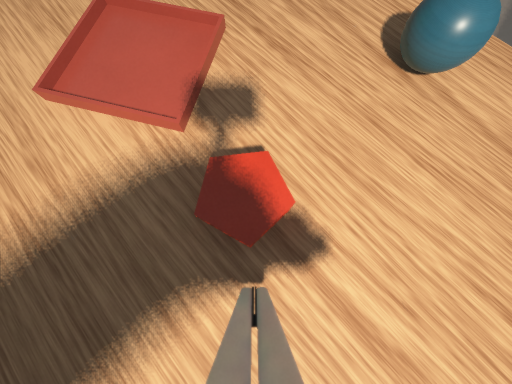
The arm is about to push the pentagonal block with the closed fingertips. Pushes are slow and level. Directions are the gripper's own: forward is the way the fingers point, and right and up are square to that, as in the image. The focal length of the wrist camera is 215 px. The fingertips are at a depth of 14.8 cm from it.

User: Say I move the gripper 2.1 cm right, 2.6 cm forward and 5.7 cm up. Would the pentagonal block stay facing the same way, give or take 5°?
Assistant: No.

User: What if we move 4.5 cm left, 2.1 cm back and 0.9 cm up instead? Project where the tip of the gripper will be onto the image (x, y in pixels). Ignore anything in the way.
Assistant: [177, 300]
